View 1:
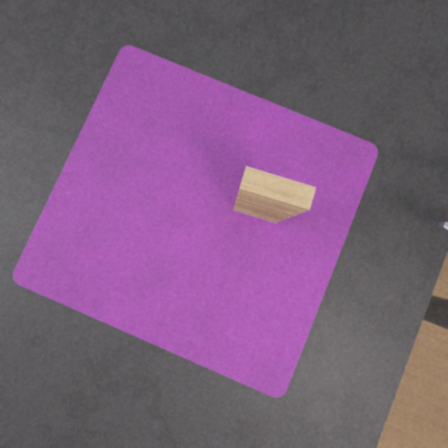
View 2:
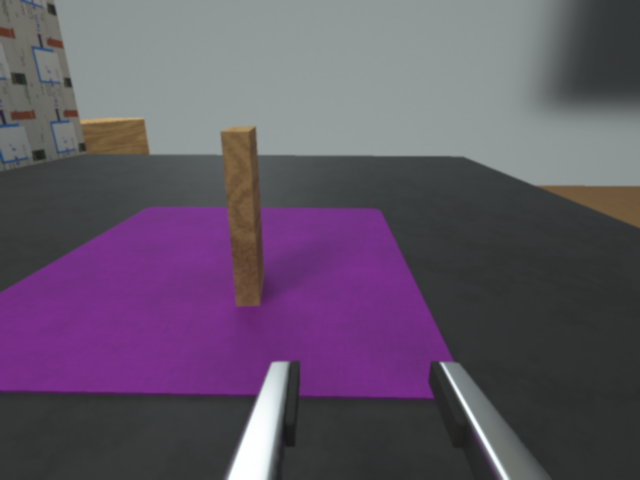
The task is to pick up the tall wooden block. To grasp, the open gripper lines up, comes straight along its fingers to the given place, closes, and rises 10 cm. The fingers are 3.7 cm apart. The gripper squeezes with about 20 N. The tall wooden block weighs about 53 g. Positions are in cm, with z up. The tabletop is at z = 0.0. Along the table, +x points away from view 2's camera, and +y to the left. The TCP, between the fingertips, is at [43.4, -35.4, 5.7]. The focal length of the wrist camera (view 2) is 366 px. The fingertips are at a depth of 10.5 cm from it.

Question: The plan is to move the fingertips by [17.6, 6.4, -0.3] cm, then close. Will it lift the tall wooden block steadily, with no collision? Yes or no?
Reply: Yes
